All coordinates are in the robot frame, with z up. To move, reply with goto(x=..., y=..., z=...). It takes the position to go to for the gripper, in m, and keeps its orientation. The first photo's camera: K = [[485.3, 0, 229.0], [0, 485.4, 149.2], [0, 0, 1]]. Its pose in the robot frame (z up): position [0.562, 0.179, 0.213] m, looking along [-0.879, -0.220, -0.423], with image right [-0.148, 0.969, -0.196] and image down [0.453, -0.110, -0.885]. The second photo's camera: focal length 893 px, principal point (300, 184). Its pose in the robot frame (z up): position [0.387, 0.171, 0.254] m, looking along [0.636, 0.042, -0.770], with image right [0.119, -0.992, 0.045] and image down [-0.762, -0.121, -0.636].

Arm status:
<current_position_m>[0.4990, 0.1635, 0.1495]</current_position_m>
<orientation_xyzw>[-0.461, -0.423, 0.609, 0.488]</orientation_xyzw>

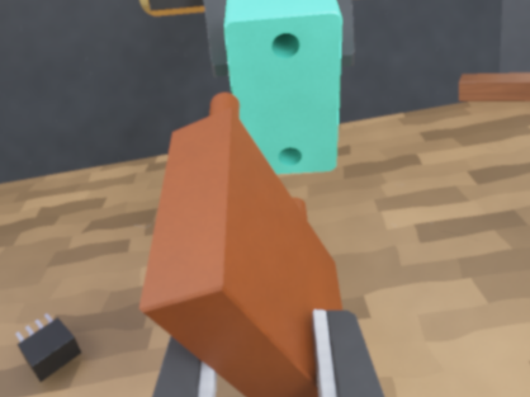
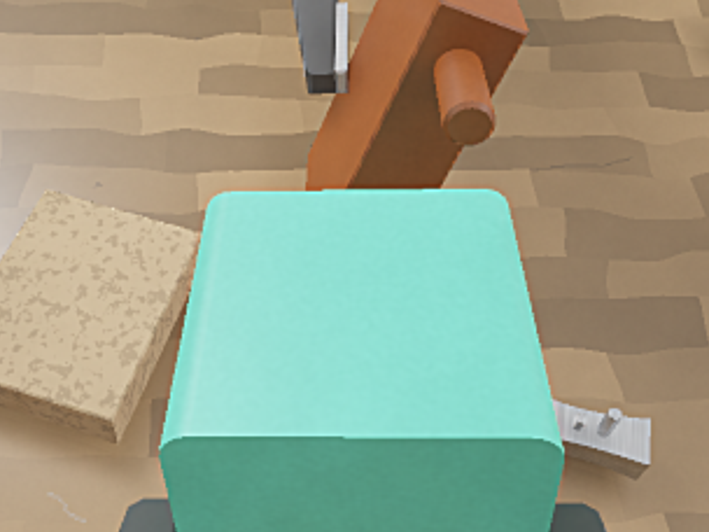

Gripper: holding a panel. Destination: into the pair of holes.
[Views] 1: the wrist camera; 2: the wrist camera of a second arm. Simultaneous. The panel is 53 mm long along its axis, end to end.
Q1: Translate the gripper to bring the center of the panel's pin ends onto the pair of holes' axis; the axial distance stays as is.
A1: goto(x=0.4982, y=0.1708, z=0.1482)
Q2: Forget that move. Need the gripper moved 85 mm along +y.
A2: goto(x=0.4990, y=0.2485, z=0.1495)
